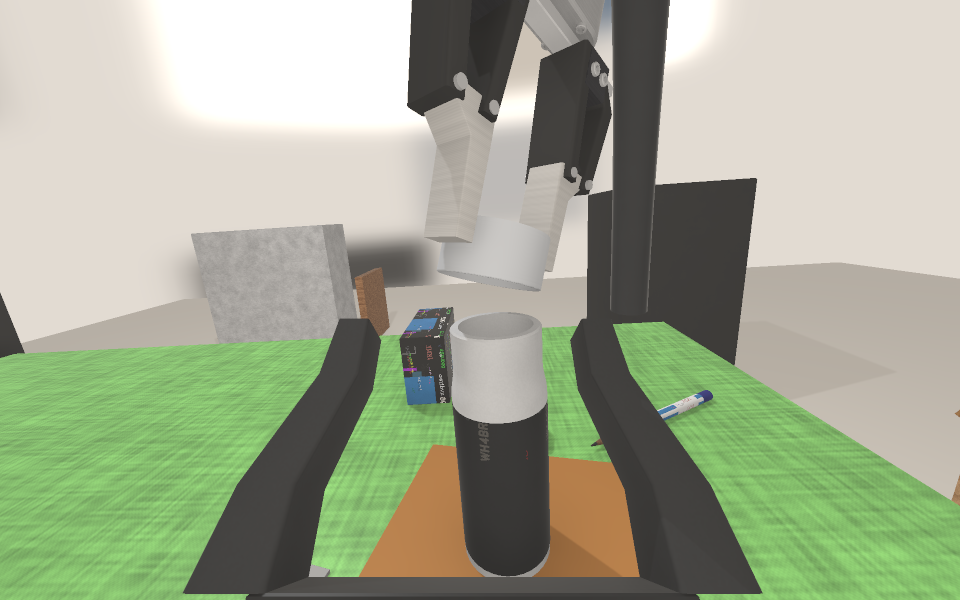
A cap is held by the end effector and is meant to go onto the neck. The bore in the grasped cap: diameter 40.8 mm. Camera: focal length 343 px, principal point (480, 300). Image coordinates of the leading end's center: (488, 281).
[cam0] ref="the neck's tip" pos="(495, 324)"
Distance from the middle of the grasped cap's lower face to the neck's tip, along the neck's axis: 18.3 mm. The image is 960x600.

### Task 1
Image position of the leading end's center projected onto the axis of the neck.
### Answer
(492, 281)
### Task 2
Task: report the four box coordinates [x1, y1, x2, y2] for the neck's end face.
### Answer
[451, 312, 539, 339]
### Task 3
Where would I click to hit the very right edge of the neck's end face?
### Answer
(539, 321)
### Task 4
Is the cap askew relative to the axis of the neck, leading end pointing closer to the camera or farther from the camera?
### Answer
Closer
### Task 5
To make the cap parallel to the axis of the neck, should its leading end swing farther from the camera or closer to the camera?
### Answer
Farther
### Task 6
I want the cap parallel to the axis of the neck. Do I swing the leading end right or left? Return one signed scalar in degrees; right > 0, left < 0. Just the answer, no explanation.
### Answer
14
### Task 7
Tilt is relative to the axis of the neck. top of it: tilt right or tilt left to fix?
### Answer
left
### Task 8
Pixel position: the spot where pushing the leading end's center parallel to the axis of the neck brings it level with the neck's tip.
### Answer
(490, 323)
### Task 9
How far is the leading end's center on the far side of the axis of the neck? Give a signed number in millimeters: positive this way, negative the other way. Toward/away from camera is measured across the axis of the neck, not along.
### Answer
2
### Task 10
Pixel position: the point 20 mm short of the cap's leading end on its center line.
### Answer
(497, 234)
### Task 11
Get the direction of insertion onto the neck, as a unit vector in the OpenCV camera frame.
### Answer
[0.06, 0.97, 0.24]
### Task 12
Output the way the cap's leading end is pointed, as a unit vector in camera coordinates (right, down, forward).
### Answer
[-0.19, 0.98, -0.01]
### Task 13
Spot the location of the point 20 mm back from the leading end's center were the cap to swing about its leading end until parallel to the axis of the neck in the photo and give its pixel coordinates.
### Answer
(485, 232)
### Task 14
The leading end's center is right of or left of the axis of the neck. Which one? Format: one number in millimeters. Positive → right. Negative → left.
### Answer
-2
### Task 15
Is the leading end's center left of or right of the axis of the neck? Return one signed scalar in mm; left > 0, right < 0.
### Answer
2
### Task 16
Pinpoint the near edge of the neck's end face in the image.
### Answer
(496, 339)
